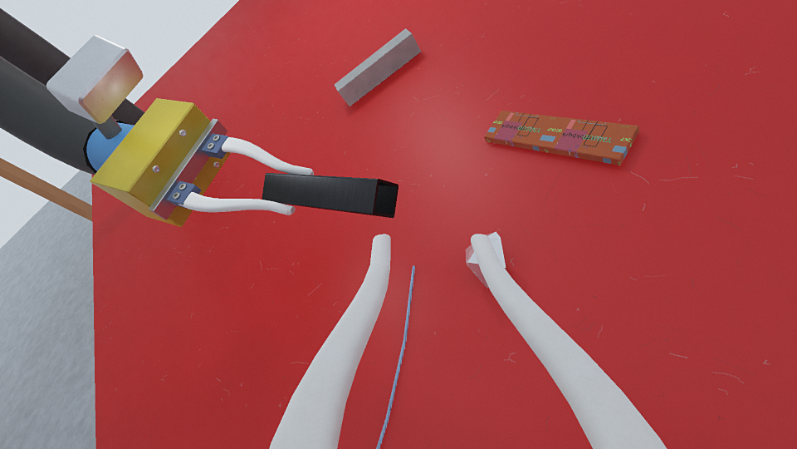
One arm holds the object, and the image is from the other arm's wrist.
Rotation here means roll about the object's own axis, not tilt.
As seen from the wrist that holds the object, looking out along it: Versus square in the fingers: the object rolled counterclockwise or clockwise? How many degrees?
26 degrees clockwise
